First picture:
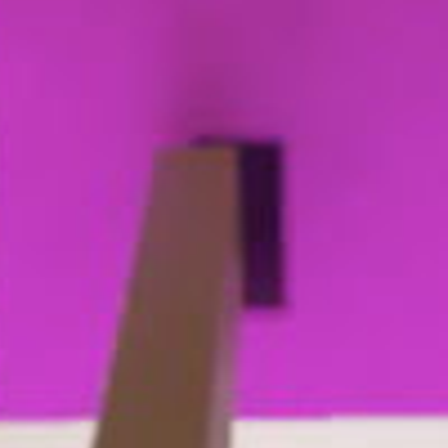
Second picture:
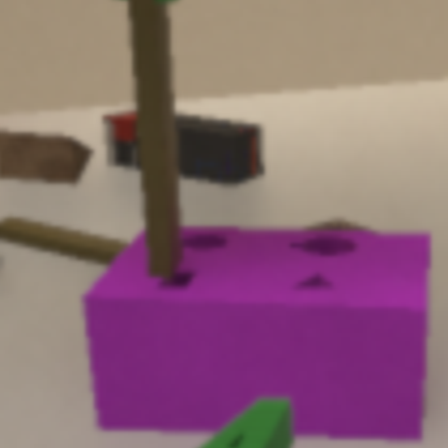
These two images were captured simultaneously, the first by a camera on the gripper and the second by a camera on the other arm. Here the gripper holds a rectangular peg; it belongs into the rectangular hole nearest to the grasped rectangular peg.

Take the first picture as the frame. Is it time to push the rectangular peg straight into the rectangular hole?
No. Tilt the rectangular peg's back end 2.3 deg to the left and 5.0 deg toward the top of the picture, pivoting on its tip. Shift the rectangular peg 3.0 mm to the right. Then slide it straight in.
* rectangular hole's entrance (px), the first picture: [240, 227]
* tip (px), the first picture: [199, 229]
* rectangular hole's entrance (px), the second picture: [177, 278]
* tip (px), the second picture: [166, 267]
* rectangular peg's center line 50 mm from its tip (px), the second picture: [153, 79]
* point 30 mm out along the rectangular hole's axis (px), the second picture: [169, 167]
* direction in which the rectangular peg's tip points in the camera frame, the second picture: [-0.06, 0.87, 0.49]
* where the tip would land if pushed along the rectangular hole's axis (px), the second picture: [166, 277]
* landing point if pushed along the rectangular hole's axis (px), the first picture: [201, 223]

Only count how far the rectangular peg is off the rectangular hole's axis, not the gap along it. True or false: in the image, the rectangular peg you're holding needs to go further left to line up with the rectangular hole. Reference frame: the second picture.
False

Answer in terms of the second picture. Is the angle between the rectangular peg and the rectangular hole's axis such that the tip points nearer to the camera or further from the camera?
further

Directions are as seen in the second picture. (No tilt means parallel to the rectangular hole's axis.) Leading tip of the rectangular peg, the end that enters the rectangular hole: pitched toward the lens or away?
Away
